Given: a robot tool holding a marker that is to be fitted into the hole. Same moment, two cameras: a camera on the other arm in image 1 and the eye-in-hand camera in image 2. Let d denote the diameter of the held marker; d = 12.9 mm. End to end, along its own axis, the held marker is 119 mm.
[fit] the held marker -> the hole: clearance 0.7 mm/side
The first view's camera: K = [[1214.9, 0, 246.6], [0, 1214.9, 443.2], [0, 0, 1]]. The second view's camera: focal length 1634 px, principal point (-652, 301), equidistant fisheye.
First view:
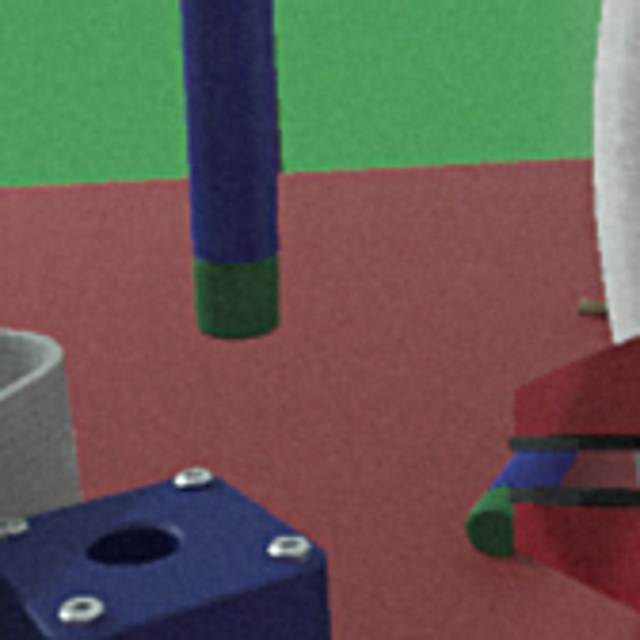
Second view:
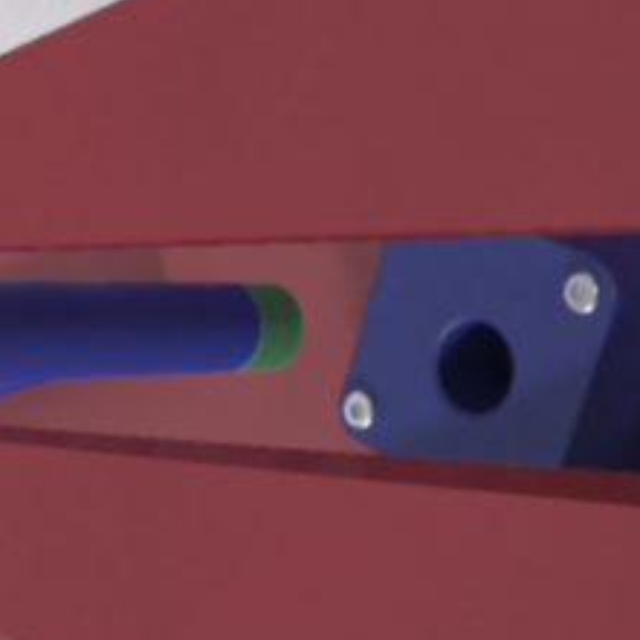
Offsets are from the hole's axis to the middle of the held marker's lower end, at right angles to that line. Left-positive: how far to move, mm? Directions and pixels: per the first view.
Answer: 19.0 mm
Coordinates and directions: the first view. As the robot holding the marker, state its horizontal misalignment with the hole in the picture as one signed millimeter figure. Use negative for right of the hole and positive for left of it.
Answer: -19.0 mm
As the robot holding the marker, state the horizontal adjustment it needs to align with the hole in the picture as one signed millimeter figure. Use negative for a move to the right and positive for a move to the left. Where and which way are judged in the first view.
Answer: +19.0 mm
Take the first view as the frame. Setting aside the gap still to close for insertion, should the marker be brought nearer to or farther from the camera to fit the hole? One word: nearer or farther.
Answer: nearer
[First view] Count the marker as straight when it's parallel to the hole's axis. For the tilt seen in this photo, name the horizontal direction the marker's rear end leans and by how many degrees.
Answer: Right, 2°
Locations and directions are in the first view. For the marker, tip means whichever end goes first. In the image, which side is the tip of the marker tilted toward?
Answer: Left
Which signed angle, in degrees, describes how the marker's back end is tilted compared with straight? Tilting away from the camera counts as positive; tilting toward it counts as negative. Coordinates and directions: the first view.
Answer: -2°
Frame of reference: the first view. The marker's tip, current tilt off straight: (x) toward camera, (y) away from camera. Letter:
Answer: y
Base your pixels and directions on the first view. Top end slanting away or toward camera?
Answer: toward
